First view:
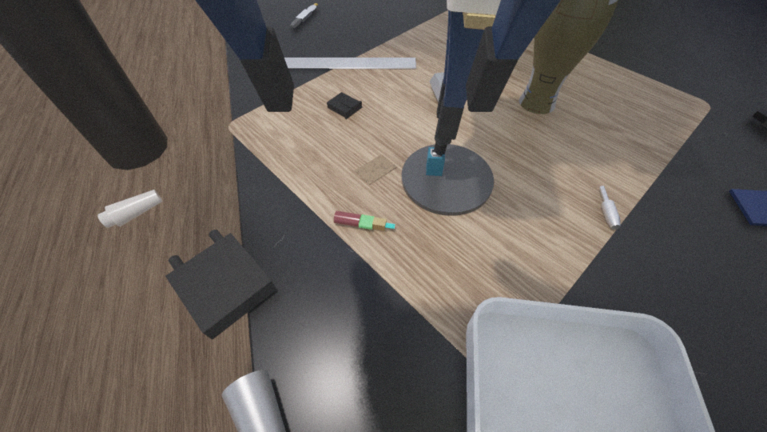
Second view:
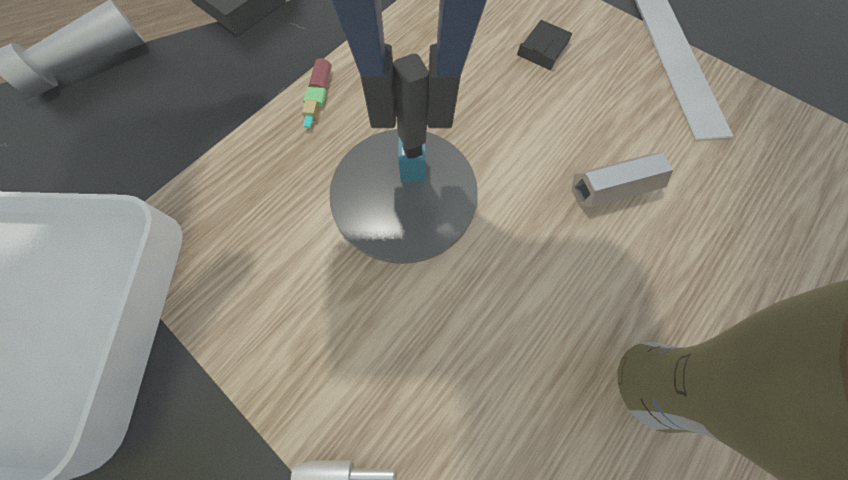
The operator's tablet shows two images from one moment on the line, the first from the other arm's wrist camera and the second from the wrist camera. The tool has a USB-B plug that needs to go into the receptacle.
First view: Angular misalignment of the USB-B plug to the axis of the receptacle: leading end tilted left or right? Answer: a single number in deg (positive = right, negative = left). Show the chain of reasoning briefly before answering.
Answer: Leading end at (439, 152)
10 mm back along its center line: (442, 142)
If it were straight, that would be at (441, 142)
The difference has a component of 0.6 px right
At about 1.25 px/mm, that's 0.6 / 1.25 = 0.5 mm
Its rear end leans asin(0.5 / 10) = 3° that way, so its leading end points left
Final answer: -3

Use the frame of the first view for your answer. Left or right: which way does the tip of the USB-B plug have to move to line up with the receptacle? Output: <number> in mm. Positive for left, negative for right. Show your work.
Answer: Leading end at (439, 152), receptacle at (436, 152)
Gap along the axis ≈ 1.1 mm
Pushed straight in, it lands at (439, 152)
Its miss has a component of 3.0 px right
Scale that way ≈ 1.21 px/mm
Offset = 3.0 / 1.21 = 2.5 mm
Final answer: 2.5

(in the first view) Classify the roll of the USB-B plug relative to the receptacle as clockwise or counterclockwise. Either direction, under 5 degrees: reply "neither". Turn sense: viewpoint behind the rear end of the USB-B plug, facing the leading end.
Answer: counterclockwise
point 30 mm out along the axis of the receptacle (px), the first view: (441, 124)
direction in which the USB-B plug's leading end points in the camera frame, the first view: [-0.04, 0.59, 0.81]
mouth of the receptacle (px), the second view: (411, 148)
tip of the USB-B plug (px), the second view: (412, 151)
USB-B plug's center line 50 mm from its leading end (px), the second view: (410, 75)
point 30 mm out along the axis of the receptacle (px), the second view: (410, 105)
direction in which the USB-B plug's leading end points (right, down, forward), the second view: [0.00, 0.31, 0.95]
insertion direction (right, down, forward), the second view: [0.01, 0.36, 0.93]
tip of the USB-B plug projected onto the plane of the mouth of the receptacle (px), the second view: (412, 152)

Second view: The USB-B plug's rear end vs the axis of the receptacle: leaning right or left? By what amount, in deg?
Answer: right, 1 degree

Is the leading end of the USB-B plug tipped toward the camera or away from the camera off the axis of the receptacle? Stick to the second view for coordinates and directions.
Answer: away

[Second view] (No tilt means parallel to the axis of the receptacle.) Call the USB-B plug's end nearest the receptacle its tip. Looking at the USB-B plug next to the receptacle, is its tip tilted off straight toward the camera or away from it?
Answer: Its tip is tilted off away from the camera.
